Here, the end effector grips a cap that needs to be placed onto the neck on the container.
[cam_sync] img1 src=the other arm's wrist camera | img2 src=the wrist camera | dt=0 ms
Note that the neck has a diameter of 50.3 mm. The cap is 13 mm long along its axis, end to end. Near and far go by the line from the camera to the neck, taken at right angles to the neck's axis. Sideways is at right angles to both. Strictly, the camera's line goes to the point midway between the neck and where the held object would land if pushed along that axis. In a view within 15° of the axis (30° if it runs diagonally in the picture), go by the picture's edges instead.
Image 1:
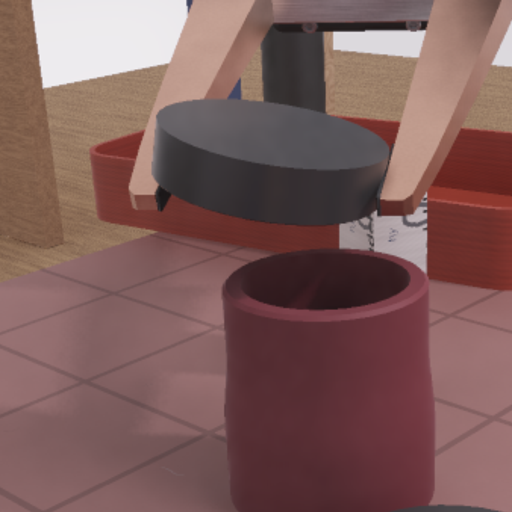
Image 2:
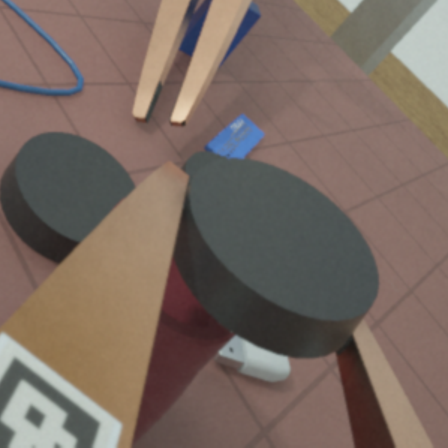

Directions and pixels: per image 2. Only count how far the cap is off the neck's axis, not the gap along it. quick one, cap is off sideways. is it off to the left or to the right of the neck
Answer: to the right

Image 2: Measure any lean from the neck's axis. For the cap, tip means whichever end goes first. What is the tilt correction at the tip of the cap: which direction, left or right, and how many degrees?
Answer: Left, 11°

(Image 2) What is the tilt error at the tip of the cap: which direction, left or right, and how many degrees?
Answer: Right, 11°

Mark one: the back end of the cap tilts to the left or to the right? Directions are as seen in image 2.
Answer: left

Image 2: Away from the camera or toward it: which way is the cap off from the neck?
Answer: toward

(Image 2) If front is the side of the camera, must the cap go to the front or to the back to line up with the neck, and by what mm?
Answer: To the back, 2.9 mm.

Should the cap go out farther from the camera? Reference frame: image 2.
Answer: Yes
